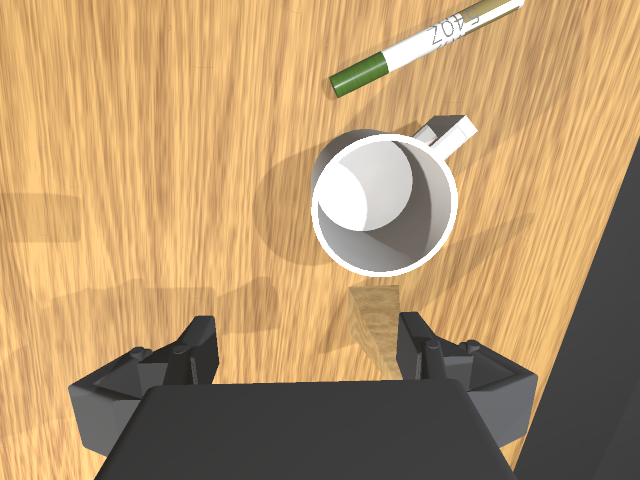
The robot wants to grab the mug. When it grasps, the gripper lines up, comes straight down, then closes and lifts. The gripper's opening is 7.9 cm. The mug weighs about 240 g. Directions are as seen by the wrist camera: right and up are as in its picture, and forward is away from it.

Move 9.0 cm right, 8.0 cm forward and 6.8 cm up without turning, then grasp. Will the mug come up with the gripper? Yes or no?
Yes

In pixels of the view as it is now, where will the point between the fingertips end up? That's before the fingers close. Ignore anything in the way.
(450, 202)

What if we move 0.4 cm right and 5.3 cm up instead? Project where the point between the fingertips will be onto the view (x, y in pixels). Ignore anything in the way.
(316, 217)

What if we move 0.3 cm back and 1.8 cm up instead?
(307, 297)

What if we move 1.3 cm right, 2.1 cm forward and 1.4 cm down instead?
(336, 356)

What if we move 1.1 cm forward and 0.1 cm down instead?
(308, 334)

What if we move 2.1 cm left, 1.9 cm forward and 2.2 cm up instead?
(266, 284)

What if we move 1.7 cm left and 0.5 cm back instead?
(266, 341)

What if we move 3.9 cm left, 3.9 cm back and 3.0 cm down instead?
(187, 457)

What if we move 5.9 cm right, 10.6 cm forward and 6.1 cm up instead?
(394, 214)
